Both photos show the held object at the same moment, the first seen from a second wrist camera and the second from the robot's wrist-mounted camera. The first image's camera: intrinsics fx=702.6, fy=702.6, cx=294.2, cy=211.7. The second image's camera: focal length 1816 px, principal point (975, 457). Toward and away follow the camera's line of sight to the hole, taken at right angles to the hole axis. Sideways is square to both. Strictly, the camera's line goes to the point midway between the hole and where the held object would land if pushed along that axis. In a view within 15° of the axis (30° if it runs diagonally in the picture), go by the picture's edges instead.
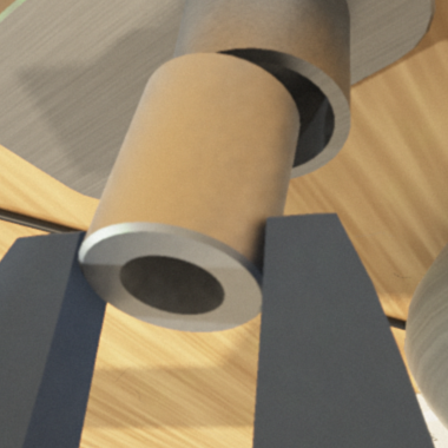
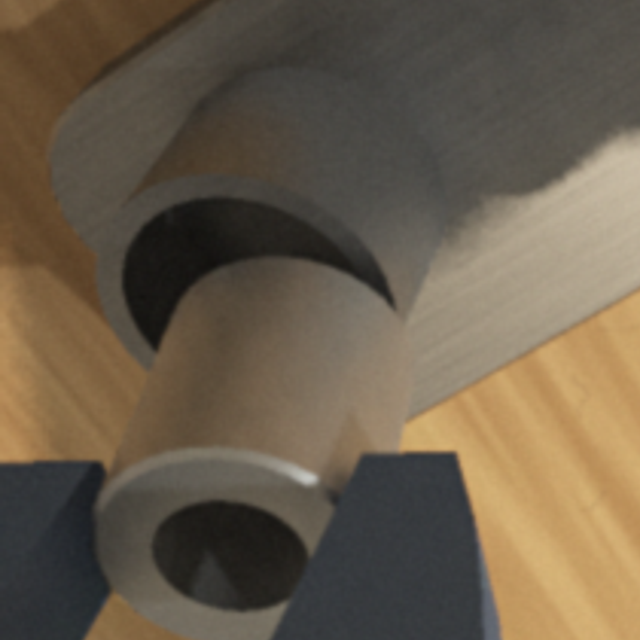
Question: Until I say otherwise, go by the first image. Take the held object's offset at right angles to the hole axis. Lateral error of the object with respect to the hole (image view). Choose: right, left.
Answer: Left
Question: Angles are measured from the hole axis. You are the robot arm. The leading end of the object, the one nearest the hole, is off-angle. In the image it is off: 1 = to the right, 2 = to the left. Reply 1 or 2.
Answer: 1
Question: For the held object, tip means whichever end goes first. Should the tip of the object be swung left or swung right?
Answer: It should be swung left.
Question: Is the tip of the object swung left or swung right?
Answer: It's swung right.
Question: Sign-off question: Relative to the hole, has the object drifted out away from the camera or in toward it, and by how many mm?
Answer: In toward the camera, 2.8 mm
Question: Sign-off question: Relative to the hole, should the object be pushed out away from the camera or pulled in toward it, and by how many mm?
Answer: Out away from the camera, 2.8 mm
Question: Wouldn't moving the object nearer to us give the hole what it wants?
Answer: No
